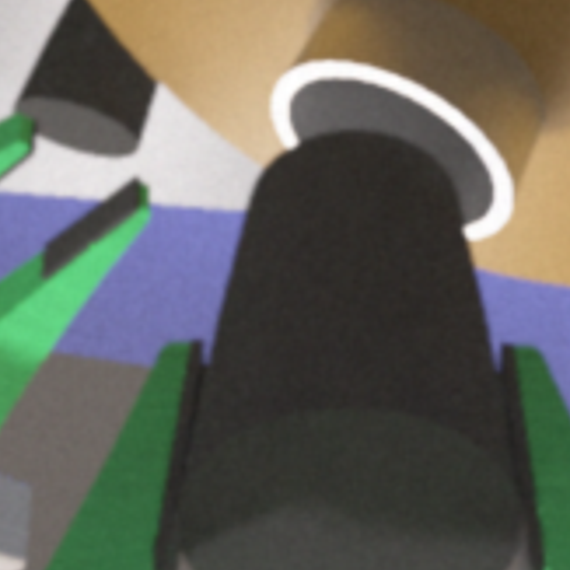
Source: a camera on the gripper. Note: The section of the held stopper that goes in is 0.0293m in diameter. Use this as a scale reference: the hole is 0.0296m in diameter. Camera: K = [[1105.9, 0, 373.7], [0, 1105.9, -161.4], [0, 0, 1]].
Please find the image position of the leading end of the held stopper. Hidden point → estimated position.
[354, 215]
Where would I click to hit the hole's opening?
[388, 155]
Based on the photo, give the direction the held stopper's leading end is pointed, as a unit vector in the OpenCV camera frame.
[-0.01, -0.41, 0.91]
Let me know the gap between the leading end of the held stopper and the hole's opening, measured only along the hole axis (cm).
1.00
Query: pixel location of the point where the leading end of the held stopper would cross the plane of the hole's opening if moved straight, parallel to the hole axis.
[387, 150]
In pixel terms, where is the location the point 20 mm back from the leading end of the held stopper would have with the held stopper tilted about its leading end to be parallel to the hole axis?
[275, 367]
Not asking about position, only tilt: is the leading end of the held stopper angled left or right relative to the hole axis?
left
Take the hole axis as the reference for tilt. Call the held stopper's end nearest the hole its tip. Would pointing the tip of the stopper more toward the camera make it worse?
No
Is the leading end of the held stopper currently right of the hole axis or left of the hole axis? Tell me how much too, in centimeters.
0.03 cm left
